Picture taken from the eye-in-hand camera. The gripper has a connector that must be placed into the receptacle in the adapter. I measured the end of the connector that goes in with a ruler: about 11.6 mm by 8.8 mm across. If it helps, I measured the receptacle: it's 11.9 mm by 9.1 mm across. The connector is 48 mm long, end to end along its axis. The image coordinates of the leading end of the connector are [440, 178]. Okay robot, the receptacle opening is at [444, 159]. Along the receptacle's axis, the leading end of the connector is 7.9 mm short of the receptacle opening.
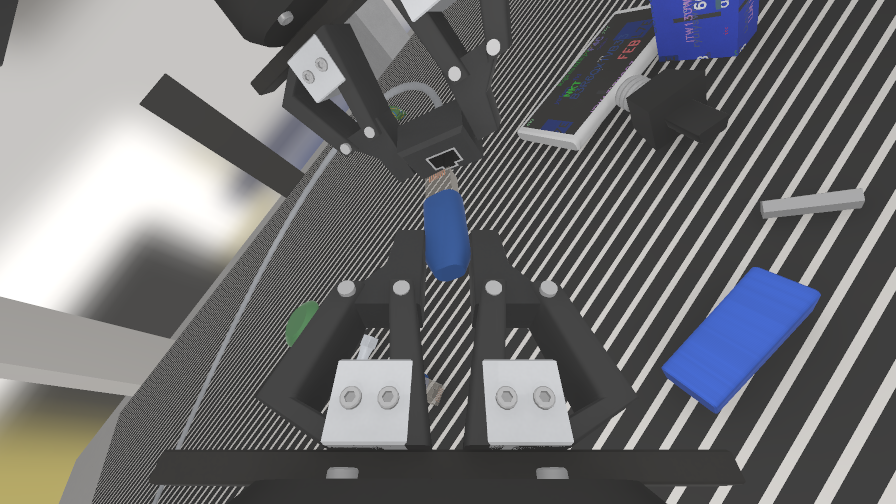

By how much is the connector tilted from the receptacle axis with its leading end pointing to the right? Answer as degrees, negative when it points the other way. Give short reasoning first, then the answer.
Leading end at [440, 178]
30 mm back along its center line: [445, 231]
If it were straight, that would be at [442, 243]
The difference has a component of 3.5 px to the right
At about 2.73 px/mm, that's 3.5 / 2.73 = 1.3 mm
Its rear end leans asin(1.3 / 30) = 2° that way, so its leading end points to the left
Final answer: -2
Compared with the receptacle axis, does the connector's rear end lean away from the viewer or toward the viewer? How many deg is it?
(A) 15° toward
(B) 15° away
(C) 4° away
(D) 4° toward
A
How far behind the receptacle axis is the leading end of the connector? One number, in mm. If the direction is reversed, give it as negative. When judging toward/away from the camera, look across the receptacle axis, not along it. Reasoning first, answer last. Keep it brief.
Leading end at [440, 178], receptacle at [444, 159]
Gap along the axis ≈ 7.9 mm
Pushed straight in, it lands at [440, 162]
Its miss has a component of 3.3 px away from the viewer
Scale that way ≈ 1.58 px/mm
Offset = 3.3 / 1.58 = 2.1 mm
Final answer: 2.1
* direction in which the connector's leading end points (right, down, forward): [-0.08, -0.78, 0.62]
